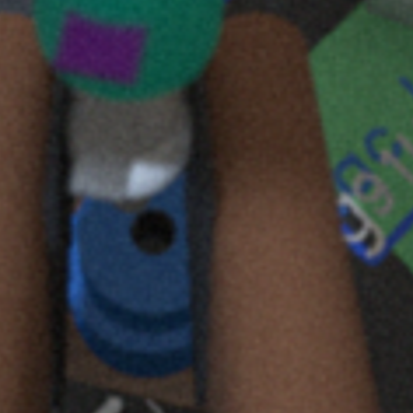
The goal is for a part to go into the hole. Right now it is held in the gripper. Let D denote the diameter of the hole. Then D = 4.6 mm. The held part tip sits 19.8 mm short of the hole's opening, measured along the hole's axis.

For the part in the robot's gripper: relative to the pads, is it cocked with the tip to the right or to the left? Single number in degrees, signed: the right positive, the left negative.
0
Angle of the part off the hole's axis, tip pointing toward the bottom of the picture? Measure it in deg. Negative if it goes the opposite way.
-1
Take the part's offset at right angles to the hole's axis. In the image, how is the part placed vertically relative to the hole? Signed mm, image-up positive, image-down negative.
-1 mm
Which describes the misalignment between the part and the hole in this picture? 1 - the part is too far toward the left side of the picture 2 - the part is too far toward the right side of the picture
1
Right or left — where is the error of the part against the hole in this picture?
Left
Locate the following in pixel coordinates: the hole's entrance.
x=153, y=231
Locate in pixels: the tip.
x=130, y=191
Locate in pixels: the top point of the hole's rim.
x=153, y=209
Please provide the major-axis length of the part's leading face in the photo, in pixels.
43
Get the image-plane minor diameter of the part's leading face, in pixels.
43
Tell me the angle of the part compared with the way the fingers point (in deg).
57
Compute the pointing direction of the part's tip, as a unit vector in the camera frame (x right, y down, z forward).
[0.00, 0.46, 0.89]
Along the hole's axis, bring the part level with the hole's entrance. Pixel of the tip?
x=130, y=237
